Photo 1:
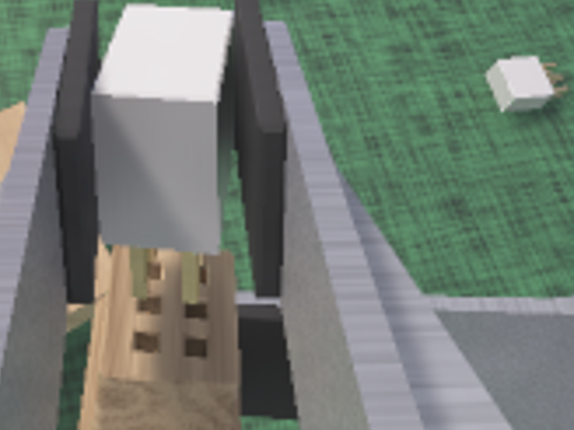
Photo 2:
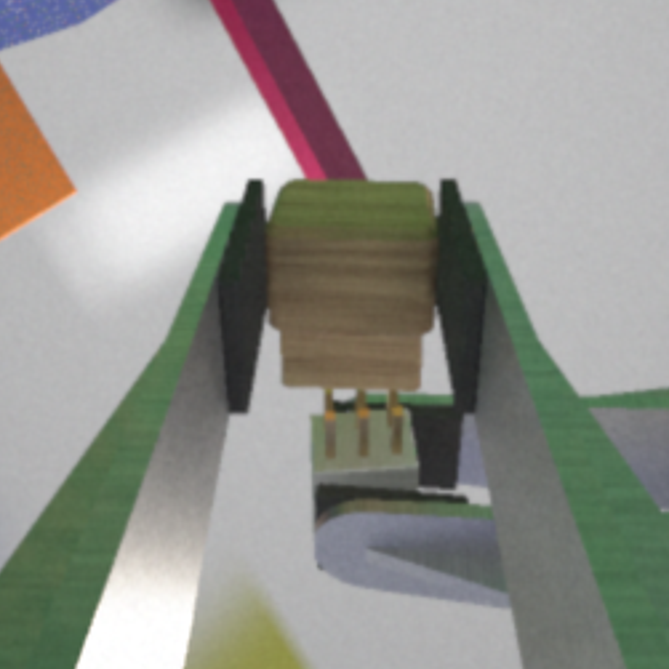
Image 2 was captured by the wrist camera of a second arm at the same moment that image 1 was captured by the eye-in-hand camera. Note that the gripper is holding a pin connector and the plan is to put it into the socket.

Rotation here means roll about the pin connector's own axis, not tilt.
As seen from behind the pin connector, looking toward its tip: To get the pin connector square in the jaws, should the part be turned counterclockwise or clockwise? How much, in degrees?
Counterclockwise, 10°
